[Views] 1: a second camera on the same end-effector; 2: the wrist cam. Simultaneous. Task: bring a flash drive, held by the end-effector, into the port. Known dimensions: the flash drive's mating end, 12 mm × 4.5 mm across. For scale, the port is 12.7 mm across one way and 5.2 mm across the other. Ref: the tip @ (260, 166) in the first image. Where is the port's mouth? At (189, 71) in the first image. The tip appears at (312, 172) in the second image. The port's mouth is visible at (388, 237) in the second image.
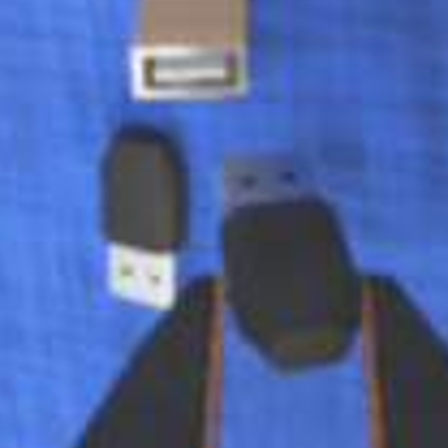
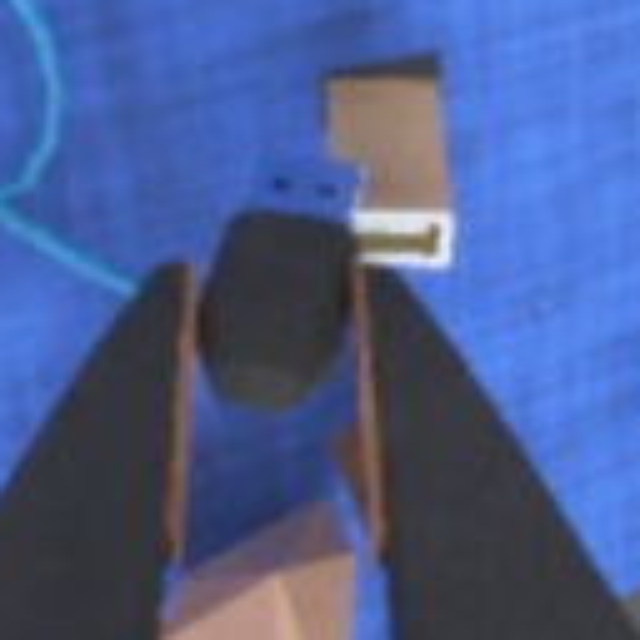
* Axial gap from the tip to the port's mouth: 3.9 mm
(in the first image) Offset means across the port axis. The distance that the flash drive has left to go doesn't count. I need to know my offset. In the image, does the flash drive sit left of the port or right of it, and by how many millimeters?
Right of it, 9.7 mm
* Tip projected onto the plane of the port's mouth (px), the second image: (312, 151)
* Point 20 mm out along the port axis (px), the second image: (395, 366)
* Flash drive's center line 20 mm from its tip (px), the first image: (289, 271)
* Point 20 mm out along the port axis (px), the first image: (182, 166)
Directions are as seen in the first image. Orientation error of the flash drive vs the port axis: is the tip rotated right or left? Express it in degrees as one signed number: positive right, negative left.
-9
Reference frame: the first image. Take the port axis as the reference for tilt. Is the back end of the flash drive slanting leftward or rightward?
It slants rightward.
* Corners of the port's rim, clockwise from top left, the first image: (141, 55), (237, 53), (237, 87), (142, 89)
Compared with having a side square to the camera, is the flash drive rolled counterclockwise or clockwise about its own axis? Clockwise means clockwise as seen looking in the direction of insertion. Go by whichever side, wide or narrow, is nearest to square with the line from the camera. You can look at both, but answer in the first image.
Clockwise
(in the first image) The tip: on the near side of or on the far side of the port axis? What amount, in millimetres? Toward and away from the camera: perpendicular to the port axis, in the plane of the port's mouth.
12.0 mm to the far side
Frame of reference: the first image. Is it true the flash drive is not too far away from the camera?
No
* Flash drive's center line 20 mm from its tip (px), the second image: (278, 295)
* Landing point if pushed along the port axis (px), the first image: (260, 148)
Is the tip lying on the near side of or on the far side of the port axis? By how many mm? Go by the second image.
12.6 mm to the near side
